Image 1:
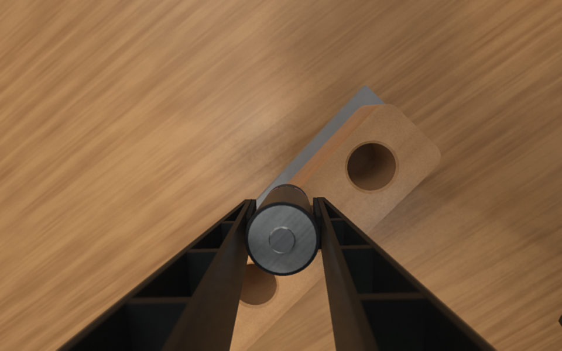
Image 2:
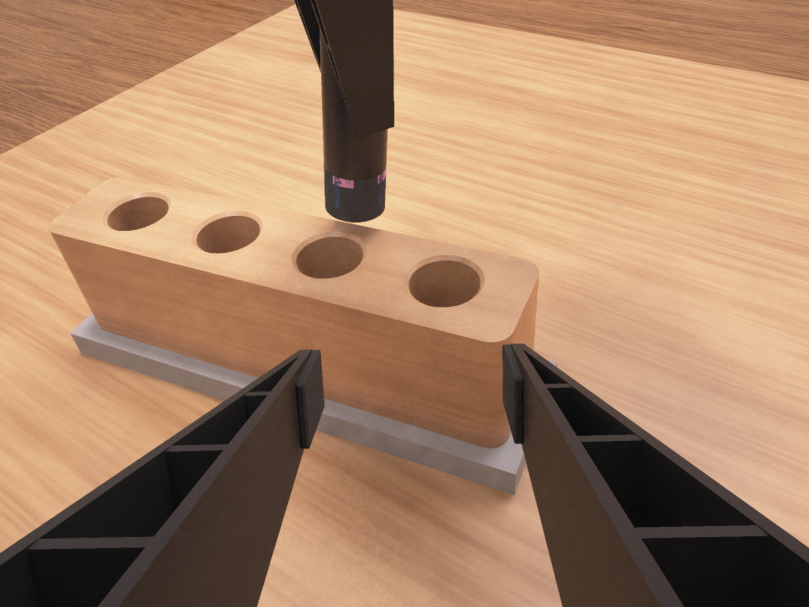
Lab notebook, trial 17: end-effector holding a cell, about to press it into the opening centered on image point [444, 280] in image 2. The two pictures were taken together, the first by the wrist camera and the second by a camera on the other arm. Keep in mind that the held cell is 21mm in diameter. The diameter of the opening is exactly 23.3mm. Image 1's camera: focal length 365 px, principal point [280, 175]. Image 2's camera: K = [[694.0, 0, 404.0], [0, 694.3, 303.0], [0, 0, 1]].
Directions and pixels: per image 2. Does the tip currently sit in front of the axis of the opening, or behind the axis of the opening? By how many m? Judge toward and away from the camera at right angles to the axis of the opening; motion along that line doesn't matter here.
Behind, 0.035 m

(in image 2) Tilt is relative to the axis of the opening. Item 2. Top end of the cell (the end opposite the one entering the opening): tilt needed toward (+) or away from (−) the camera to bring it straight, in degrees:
1.6°

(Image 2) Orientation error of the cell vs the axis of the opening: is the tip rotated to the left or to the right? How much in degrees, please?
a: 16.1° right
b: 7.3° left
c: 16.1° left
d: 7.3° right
b

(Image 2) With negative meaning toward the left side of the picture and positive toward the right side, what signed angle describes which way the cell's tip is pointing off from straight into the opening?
-7.3°
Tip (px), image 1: [287, 206]
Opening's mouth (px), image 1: [371, 167]
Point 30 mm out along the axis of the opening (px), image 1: [387, 179]
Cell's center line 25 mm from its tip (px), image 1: [285, 214]
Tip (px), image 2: [355, 206]
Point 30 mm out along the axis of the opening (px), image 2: [440, 201]
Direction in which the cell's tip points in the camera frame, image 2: [-0.05, 0.76, 0.65]
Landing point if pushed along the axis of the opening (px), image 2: [358, 225]
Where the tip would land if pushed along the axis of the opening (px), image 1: [287, 201]
